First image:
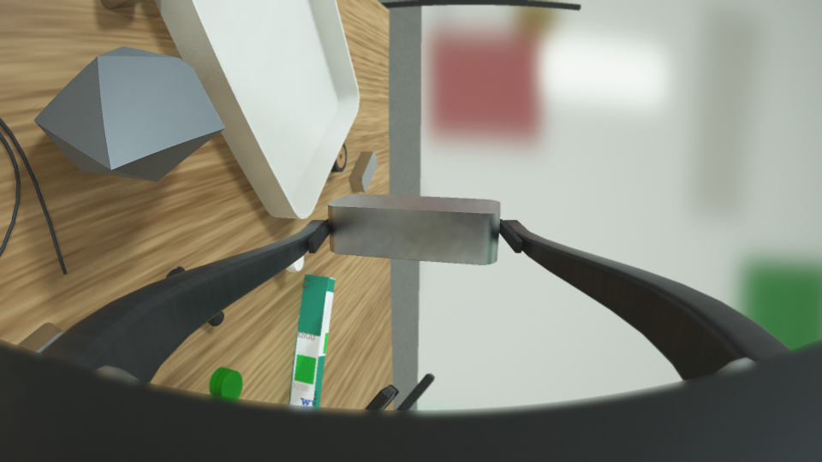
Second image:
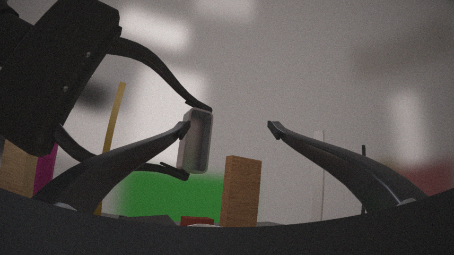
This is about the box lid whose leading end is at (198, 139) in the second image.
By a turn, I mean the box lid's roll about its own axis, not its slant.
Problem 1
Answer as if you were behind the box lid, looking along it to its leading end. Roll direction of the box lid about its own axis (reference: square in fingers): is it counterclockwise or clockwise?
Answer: clockwise

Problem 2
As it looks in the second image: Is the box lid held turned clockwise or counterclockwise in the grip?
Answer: counterclockwise
